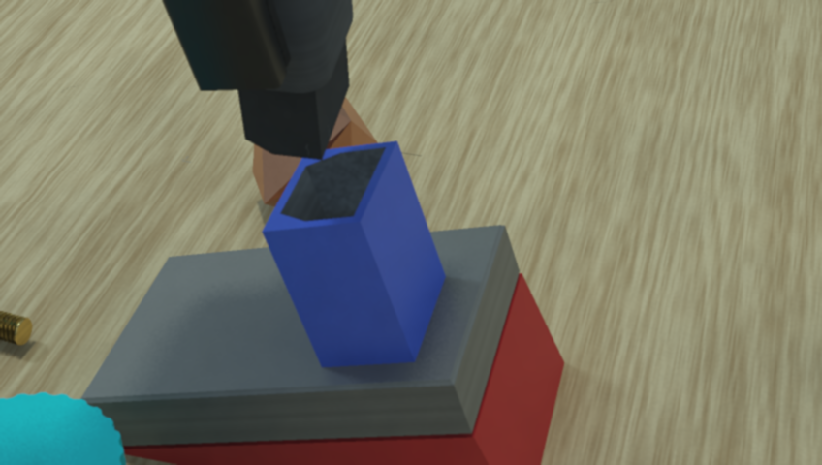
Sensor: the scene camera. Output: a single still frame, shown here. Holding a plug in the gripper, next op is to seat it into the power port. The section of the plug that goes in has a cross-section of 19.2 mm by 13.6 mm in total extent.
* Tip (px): (296, 118)
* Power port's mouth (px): (331, 185)
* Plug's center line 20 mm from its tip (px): (285, 17)
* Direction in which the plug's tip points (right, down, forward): [0.03, 0.71, 0.70]
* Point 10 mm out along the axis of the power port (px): (311, 134)
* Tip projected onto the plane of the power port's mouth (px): (319, 175)

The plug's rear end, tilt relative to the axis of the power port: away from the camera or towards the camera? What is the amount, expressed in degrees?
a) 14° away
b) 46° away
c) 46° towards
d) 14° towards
d

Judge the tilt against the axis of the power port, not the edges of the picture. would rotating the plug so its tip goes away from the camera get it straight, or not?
no

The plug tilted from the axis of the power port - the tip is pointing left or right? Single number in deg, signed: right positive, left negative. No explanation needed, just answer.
-12

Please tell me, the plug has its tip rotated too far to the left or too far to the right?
Too far to the left.

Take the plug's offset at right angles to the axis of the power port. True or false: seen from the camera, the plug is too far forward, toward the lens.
False

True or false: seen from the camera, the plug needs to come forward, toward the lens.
True

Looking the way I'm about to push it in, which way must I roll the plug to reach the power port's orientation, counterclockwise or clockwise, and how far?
Clockwise, 2°.

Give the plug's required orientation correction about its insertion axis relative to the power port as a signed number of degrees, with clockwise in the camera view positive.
2°
